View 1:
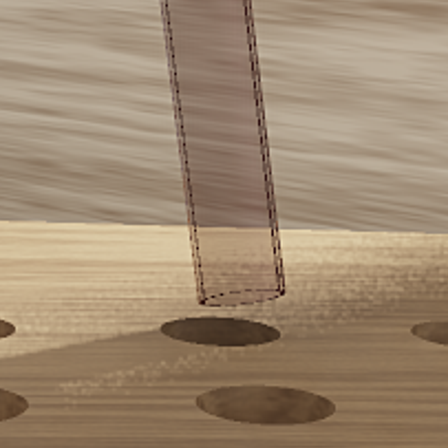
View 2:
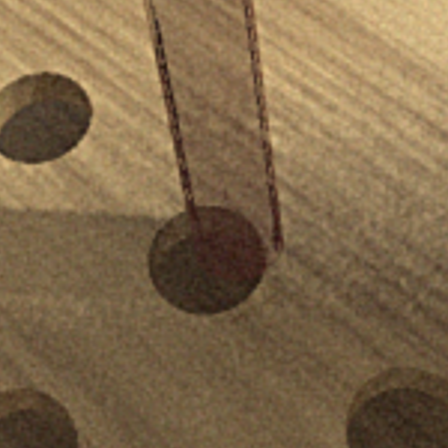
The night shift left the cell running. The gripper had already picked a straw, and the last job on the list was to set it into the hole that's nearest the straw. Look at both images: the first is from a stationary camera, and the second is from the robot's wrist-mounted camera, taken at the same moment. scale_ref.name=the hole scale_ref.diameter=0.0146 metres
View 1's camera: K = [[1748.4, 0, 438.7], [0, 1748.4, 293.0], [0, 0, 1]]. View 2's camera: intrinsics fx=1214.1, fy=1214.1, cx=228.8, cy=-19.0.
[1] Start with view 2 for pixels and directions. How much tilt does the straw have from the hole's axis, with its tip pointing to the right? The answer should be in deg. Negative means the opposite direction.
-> 2

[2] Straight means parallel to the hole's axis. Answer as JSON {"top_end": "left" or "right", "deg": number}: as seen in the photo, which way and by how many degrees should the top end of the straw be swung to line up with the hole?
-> {"top_end": "right", "deg": 2}

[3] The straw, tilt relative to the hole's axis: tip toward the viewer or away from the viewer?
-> Toward

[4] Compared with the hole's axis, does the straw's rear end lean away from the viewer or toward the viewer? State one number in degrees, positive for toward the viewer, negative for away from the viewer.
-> -11
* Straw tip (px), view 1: [242, 297]
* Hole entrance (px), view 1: [220, 331]
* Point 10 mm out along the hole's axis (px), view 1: [225, 250]
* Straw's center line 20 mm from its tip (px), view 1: [222, 134]
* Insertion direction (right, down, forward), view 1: [-0.08, 0.97, 0.21]
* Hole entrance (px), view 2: [206, 258]
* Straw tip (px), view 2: [239, 243]
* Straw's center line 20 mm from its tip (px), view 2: [220, 131]
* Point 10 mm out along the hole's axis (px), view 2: [201, 219]
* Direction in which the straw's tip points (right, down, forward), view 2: [0.11, 0.75, 0.65]
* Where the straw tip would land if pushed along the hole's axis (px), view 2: [240, 256]
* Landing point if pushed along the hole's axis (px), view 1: [240, 325]

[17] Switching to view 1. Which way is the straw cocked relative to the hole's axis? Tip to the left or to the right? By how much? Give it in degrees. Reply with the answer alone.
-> Right, 10°

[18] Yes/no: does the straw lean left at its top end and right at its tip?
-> yes
